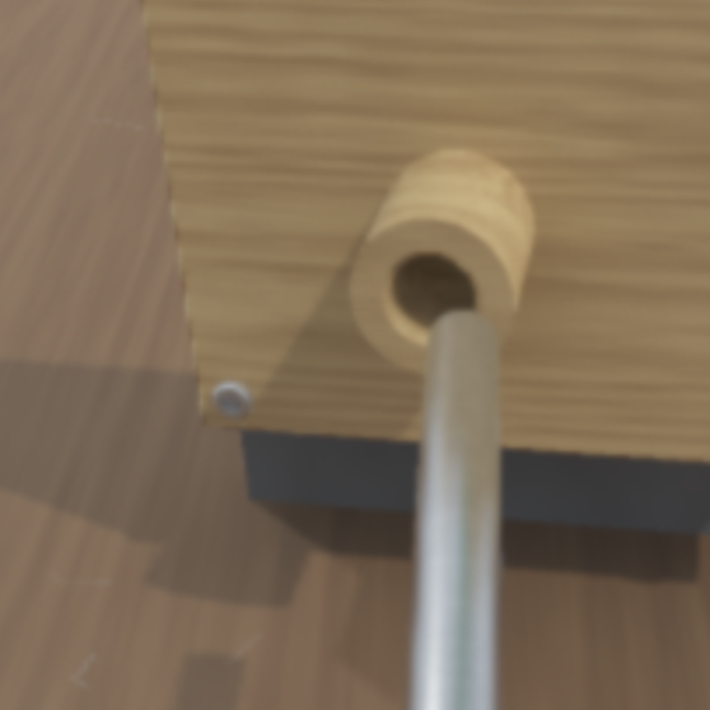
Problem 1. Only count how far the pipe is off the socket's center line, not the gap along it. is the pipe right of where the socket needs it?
yes
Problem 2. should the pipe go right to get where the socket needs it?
no
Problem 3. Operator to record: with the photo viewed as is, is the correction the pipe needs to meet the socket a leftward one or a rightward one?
Leftward
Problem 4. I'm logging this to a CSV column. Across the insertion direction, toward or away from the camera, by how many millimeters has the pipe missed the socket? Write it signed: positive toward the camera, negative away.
5
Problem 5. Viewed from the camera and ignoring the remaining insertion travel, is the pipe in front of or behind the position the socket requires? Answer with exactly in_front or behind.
in_front
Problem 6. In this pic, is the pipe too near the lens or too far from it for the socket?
Too near
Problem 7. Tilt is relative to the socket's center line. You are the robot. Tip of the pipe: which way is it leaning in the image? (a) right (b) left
b
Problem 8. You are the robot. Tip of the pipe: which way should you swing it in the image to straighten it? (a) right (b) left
a
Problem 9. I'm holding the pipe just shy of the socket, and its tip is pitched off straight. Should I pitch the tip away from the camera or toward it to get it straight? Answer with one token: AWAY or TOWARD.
TOWARD
